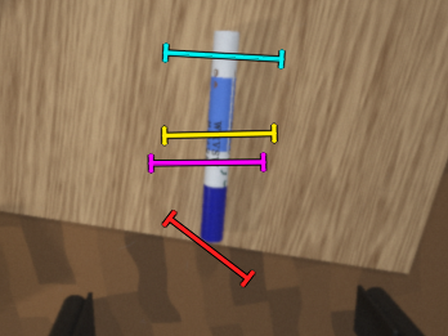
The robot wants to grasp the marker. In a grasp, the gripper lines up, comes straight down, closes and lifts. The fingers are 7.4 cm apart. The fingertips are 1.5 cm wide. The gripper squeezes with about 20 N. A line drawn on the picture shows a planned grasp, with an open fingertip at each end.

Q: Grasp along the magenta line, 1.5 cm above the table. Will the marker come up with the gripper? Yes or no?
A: No
